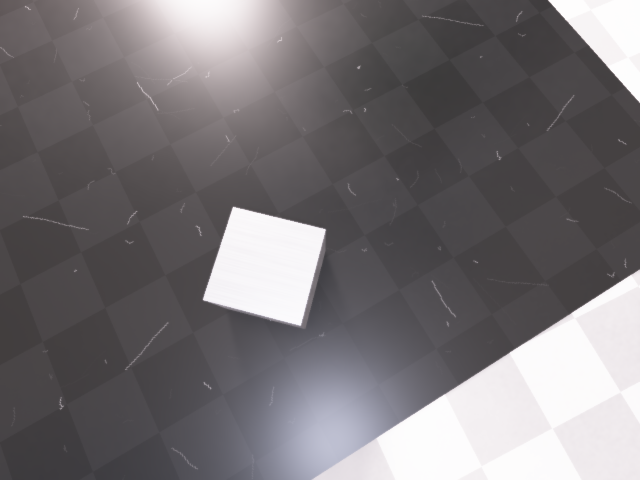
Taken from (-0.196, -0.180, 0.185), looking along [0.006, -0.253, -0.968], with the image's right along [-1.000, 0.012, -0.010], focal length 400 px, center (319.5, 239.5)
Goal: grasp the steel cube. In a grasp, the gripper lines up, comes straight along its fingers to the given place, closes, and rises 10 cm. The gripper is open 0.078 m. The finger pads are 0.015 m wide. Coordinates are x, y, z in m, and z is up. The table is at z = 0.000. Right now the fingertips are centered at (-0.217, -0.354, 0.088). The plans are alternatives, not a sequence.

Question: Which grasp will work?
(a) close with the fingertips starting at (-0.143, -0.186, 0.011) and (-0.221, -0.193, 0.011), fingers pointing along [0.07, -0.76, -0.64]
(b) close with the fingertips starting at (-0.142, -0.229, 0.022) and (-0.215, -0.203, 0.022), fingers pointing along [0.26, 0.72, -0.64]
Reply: (b)
